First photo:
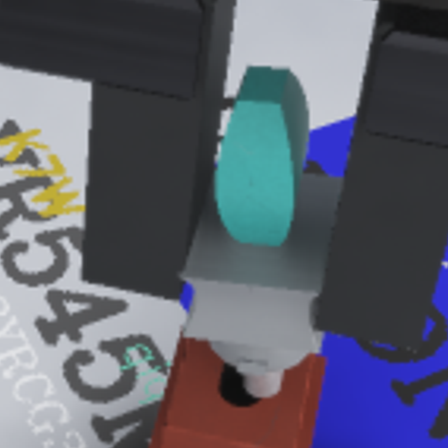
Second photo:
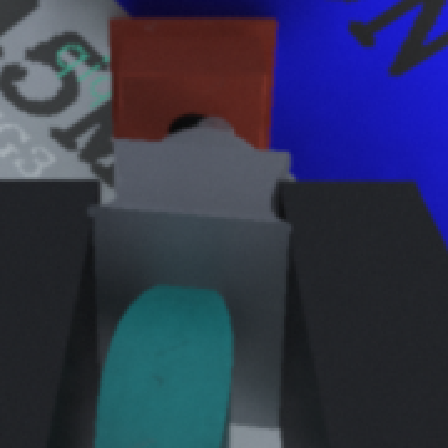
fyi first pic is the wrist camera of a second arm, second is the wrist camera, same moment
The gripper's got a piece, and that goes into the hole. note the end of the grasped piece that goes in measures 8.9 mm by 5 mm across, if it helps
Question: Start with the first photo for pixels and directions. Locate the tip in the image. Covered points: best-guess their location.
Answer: [264, 375]

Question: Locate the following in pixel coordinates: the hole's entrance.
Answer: [243, 377]

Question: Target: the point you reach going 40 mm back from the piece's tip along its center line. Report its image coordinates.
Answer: [263, 138]

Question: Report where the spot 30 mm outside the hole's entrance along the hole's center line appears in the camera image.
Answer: [266, 231]

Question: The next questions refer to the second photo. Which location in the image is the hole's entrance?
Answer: [192, 145]

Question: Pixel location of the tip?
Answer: [214, 146]

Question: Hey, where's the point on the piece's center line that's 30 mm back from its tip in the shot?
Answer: [181, 354]

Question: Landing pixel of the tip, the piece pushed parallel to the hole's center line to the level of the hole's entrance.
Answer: [214, 142]

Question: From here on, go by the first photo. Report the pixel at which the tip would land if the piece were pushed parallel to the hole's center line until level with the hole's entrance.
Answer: [263, 378]

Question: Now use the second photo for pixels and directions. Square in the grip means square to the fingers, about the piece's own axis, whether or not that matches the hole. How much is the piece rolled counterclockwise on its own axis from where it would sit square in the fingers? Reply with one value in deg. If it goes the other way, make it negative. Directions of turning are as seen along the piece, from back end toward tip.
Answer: -0.2

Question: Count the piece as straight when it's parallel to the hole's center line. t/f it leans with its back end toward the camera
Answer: true

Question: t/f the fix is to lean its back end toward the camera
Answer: false

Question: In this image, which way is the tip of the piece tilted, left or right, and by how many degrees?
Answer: Right, 7.0 degrees

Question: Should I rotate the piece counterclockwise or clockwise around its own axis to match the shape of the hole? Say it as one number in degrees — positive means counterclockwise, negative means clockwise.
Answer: -0.3

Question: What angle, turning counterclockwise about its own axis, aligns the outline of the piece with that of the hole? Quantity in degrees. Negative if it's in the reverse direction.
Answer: -0.3

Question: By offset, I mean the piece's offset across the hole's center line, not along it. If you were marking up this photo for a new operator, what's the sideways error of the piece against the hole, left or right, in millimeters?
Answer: Right, 3 mm

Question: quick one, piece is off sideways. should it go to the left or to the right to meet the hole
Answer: to the left
